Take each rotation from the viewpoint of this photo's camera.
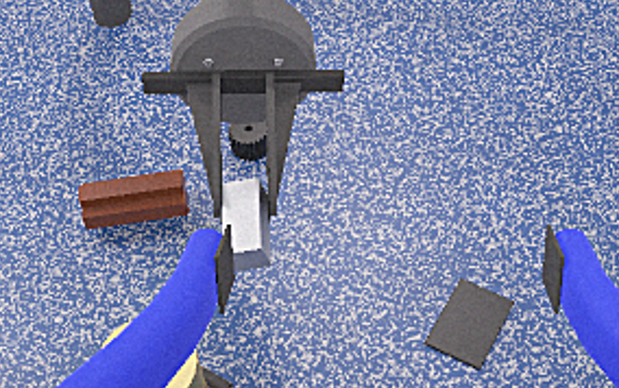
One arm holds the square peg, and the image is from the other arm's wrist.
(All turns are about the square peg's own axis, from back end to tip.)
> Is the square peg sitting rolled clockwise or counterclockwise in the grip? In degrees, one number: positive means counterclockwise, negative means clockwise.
16
